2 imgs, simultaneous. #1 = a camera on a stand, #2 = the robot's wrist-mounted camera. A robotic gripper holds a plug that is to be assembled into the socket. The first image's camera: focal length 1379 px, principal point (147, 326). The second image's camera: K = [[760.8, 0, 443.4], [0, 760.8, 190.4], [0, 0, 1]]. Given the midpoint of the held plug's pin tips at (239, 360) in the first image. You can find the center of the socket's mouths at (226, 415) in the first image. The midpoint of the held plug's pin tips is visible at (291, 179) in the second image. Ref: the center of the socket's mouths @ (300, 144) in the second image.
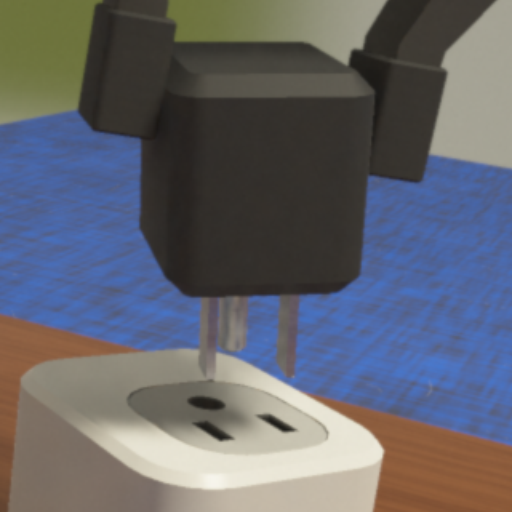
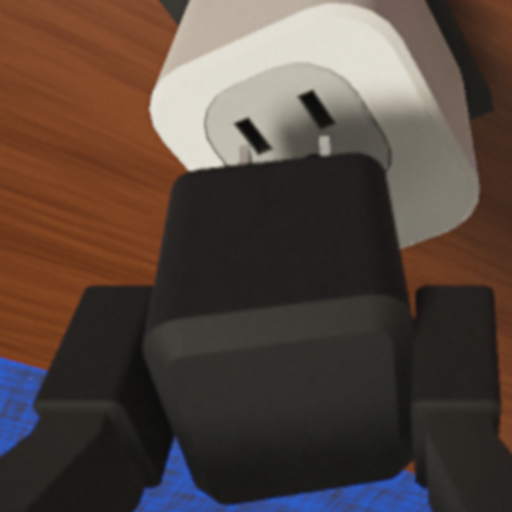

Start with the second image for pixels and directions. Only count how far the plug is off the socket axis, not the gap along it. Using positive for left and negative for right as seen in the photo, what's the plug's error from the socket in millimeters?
+0.7 mm
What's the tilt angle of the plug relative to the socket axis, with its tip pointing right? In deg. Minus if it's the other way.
-5
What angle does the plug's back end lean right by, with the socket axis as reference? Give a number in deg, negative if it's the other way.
5
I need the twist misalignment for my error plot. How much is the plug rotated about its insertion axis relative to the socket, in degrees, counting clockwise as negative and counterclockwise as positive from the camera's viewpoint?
-24°
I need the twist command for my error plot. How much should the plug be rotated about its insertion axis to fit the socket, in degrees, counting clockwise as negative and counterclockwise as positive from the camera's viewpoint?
24°
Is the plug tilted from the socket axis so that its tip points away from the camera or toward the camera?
away
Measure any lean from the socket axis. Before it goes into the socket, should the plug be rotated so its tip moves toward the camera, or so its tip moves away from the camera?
It should be rotated so its tip moves toward the camera.
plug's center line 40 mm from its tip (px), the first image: (250, 116)
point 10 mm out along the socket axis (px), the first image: (235, 357)
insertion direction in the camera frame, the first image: [-0.12, 0.95, 0.29]
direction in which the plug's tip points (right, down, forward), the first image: [-0.02, 0.94, 0.34]
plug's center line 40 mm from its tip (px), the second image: (295, 366)
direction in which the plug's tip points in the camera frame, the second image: [-0.17, -0.61, 0.77]
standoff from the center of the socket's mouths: 9.5 mm
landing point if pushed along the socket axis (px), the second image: (295, 145)
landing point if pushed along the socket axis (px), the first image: (231, 415)
